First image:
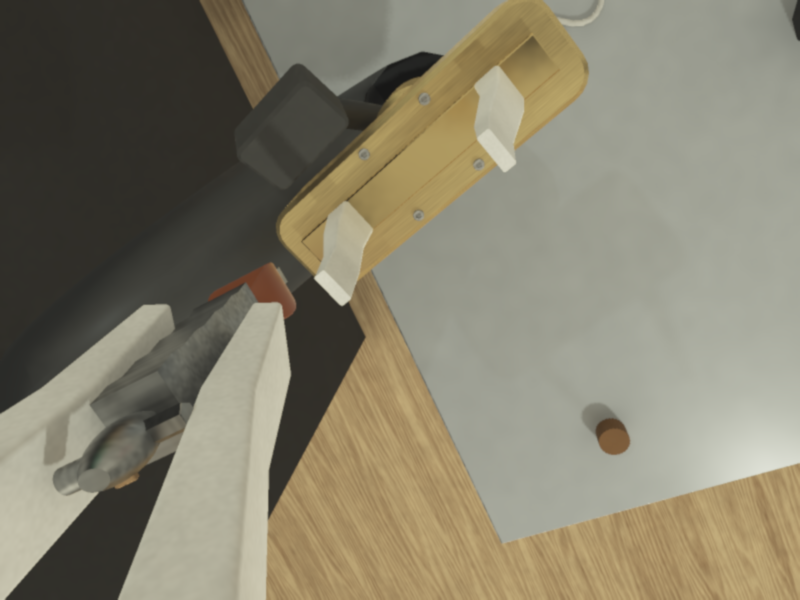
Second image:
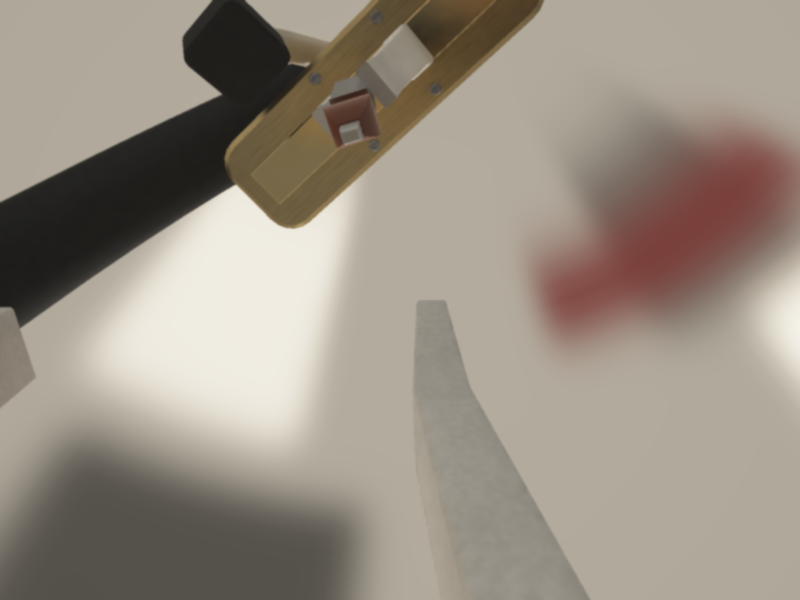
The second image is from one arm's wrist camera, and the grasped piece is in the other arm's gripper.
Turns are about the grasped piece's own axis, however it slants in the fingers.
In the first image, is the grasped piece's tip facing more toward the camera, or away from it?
away
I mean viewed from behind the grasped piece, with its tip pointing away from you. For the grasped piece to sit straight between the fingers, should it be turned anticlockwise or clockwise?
clockwise
